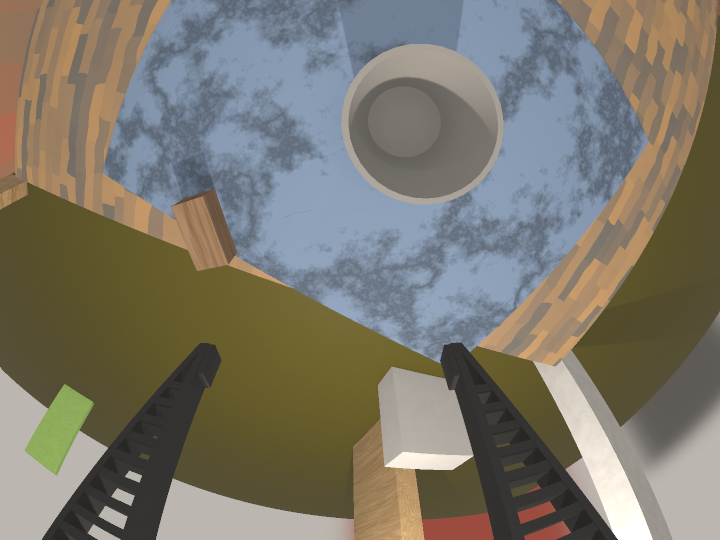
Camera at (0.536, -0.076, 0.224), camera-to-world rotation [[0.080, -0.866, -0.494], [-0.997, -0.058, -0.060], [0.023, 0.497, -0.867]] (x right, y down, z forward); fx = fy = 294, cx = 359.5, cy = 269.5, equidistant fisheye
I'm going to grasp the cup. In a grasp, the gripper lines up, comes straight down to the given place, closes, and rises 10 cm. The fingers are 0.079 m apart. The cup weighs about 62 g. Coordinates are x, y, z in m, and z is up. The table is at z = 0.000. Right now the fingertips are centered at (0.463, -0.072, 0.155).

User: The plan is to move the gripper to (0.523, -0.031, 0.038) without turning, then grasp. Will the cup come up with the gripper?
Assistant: No.

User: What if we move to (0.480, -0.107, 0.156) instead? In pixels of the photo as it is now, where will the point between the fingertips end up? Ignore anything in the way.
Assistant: (437, 322)

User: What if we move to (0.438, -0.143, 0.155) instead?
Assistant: (490, 395)

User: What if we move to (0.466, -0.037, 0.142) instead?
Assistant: (237, 315)
